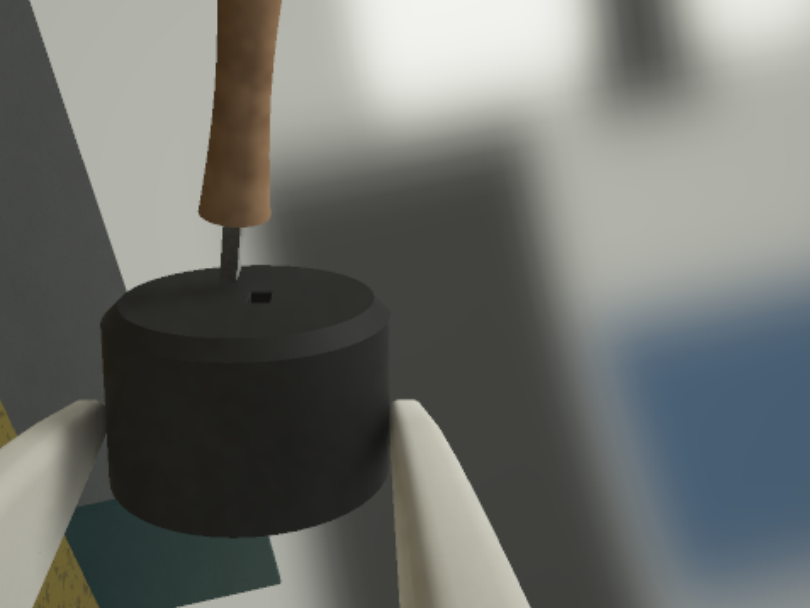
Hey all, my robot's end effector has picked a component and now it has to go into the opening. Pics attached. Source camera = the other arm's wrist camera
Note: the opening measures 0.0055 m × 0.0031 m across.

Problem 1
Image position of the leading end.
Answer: (230, 275)
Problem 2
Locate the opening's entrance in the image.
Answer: (259, 296)
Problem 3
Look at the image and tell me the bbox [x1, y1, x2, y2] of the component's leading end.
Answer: [219, 268, 240, 283]
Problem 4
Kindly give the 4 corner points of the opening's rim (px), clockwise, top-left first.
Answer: (251, 291), (272, 291), (268, 302), (246, 302)
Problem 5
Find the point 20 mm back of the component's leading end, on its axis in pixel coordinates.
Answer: (239, 145)
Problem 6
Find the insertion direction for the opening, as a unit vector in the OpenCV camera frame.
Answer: [0.00, 0.98, 0.19]
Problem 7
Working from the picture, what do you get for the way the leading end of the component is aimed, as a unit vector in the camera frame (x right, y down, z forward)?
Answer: [-0.11, 0.93, 0.34]
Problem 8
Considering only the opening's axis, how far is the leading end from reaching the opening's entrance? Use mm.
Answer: 1.8 mm
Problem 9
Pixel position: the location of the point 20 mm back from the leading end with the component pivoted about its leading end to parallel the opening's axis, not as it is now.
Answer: (226, 139)
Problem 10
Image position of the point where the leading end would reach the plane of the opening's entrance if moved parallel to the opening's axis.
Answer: (230, 287)
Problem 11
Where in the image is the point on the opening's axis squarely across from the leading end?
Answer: (259, 284)
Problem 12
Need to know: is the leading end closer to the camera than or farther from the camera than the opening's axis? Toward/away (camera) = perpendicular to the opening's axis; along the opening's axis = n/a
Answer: Farther
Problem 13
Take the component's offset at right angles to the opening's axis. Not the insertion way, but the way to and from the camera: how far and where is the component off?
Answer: 5.5 mm too far from the camera
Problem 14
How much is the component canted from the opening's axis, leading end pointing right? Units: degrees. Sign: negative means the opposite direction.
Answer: -5.2
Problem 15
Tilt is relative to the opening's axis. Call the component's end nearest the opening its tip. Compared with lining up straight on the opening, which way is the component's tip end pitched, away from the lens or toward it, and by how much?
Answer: Away from the lens, 9.9°
